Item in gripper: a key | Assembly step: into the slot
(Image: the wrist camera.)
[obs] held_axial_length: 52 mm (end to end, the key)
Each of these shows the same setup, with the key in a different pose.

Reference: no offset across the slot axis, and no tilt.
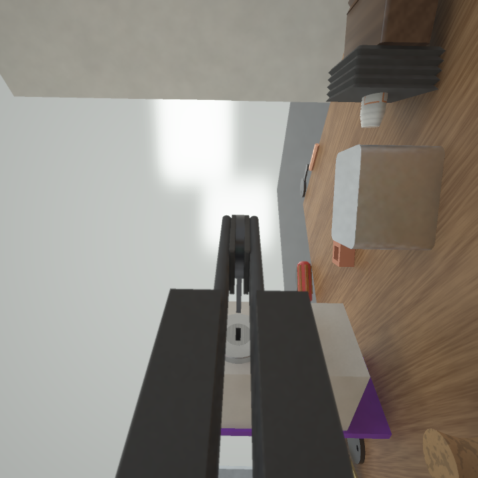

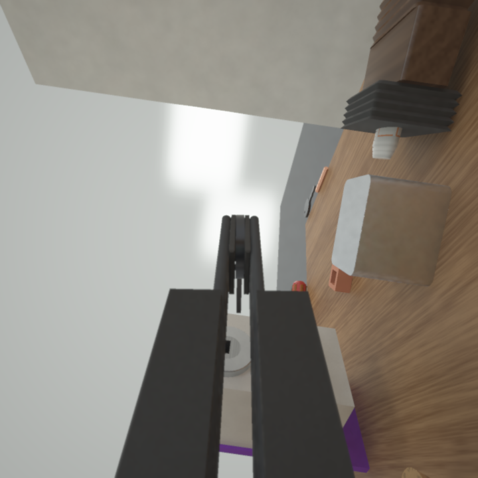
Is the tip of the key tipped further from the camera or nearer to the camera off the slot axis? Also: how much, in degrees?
2° further
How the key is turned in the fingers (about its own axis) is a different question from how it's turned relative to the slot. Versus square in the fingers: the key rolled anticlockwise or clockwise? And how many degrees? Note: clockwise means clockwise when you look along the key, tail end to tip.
1° anticlockwise
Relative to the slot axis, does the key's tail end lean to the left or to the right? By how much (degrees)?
6° left
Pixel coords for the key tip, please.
(238, 311)
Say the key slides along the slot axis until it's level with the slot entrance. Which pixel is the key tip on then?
(233, 341)
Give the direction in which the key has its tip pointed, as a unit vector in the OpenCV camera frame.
[-0.02, 0.83, 0.55]

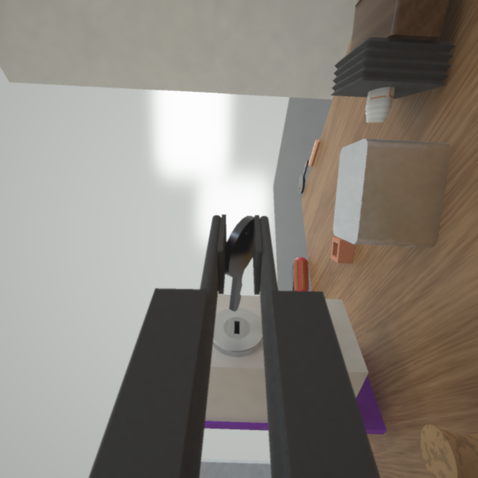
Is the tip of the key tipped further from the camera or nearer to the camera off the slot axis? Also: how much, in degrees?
1° further
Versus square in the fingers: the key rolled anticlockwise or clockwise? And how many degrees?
30° clockwise
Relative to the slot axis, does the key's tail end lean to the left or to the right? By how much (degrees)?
3° right
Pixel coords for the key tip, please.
(234, 309)
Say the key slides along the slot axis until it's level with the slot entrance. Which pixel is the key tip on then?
(233, 326)
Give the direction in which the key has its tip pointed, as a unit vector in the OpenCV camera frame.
[-0.09, 0.81, 0.58]

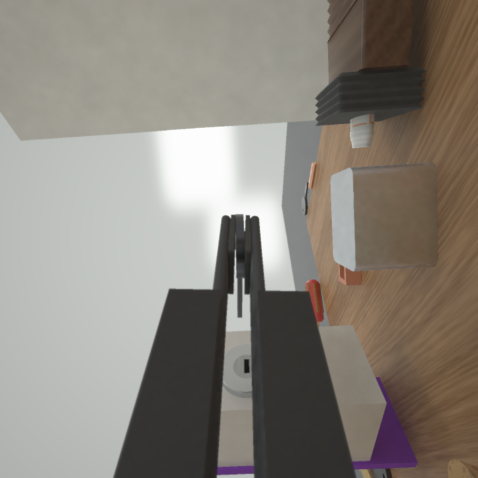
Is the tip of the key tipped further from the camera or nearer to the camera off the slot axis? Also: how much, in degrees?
1° nearer
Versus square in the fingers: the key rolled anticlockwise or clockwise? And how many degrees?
2° anticlockwise
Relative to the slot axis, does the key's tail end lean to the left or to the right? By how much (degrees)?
4° right
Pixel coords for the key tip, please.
(239, 316)
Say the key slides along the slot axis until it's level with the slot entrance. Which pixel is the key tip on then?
(243, 356)
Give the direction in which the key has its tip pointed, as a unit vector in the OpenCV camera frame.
[0.00, 0.88, 0.48]

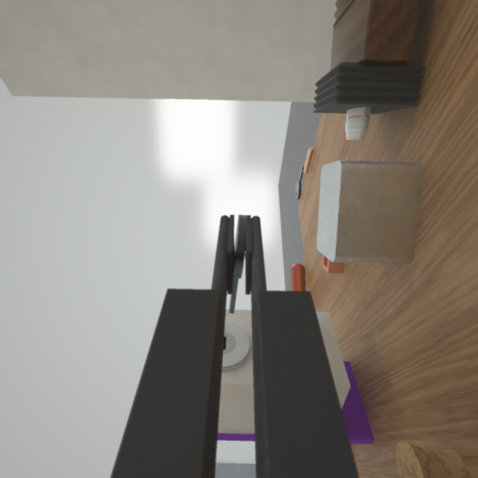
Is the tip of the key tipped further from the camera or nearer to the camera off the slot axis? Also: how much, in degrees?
1° nearer
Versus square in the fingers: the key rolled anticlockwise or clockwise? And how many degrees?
0°
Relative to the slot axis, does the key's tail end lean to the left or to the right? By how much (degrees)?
5° right
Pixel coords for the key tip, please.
(231, 311)
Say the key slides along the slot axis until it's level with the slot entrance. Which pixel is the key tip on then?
(231, 343)
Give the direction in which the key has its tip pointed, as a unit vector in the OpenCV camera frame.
[-0.10, 0.84, 0.54]

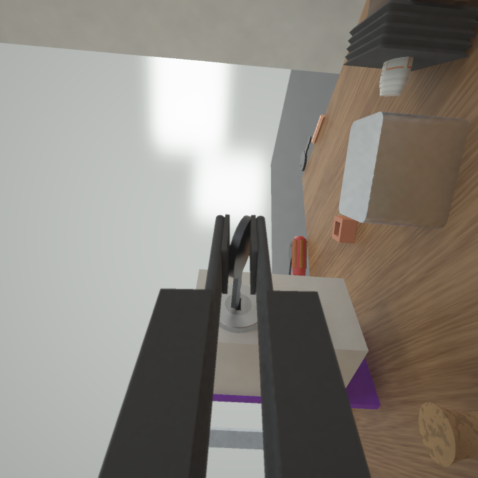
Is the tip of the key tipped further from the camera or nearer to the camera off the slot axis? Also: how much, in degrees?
0°
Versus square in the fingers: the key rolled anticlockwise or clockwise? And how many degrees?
19° clockwise
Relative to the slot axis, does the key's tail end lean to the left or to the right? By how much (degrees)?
0°
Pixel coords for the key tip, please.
(235, 306)
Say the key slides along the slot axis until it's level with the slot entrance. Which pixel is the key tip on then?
(235, 308)
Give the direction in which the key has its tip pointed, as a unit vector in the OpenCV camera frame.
[-0.08, 0.78, 0.62]

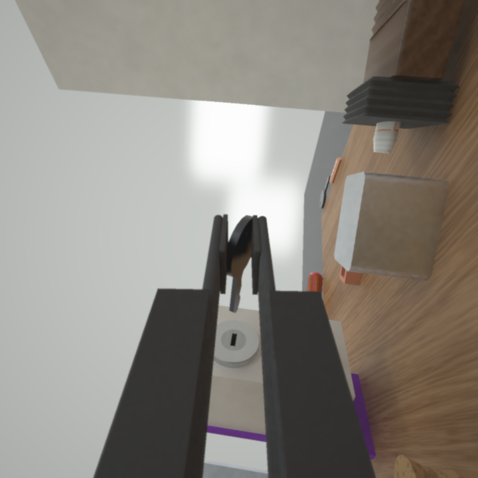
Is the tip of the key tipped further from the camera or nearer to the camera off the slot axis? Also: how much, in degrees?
0°
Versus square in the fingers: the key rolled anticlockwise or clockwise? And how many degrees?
25° clockwise
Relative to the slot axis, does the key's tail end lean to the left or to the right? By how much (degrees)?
2° right
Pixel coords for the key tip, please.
(234, 310)
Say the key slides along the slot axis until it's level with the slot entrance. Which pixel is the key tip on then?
(232, 345)
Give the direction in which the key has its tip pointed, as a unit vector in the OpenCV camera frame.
[-0.10, 0.83, 0.56]
